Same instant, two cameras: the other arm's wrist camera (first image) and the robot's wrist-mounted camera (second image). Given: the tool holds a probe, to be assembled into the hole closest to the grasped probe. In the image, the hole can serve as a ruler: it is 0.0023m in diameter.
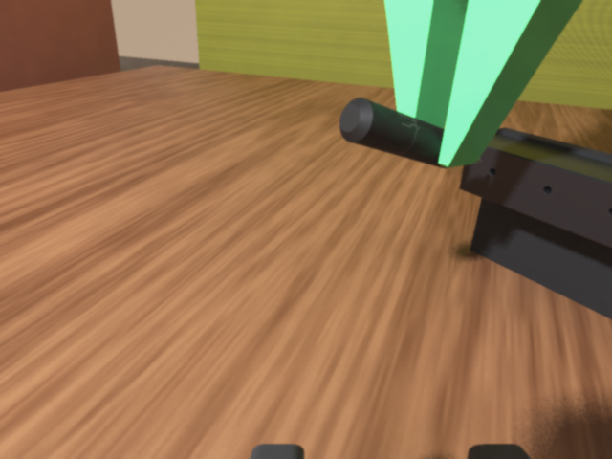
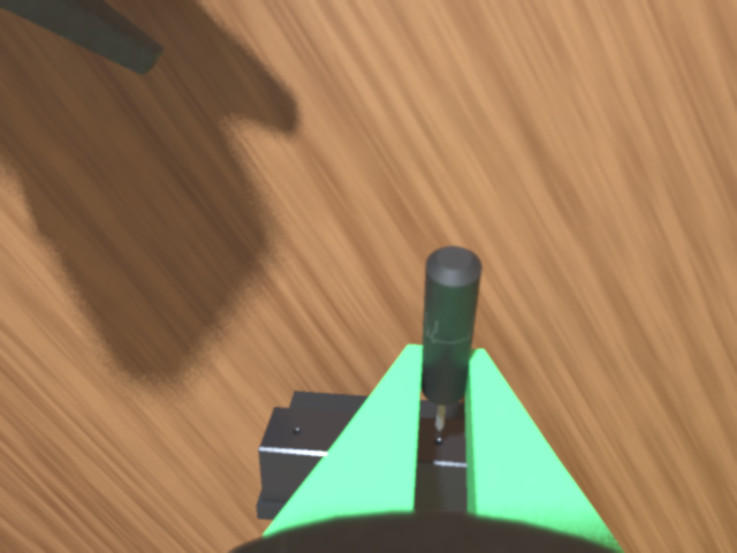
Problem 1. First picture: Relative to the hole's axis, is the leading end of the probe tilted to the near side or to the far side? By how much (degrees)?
10.3° to the far side

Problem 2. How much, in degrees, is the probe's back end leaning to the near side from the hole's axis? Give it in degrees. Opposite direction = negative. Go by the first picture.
10.3

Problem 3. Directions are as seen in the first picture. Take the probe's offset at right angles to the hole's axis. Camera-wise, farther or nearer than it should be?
Nearer

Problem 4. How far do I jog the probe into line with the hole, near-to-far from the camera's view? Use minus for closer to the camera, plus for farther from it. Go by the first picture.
+2.7 mm

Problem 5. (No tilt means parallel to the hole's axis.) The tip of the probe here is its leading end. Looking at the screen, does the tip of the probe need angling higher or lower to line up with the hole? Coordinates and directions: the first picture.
Higher
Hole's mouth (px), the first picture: (492, 172)
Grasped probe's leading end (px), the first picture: (481, 161)
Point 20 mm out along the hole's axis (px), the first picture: (453, 183)
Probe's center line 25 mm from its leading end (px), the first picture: (436, 146)
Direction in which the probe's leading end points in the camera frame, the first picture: [0.75, 0.07, 0.66]
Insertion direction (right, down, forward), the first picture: [0.81, -0.24, 0.54]
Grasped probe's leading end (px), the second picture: (439, 431)
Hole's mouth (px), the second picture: (438, 442)
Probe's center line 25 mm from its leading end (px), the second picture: (444, 371)
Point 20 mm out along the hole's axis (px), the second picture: (443, 378)
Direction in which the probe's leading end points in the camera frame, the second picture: [0.03, 0.69, 0.73]
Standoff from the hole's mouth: 7.8 mm
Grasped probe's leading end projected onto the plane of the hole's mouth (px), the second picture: (437, 455)
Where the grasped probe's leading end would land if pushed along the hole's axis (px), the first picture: (496, 158)

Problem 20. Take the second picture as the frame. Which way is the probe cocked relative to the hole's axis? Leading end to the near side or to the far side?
Far side

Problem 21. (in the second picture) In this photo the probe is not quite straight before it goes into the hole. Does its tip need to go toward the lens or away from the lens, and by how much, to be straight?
Toward the lens, 19.3°
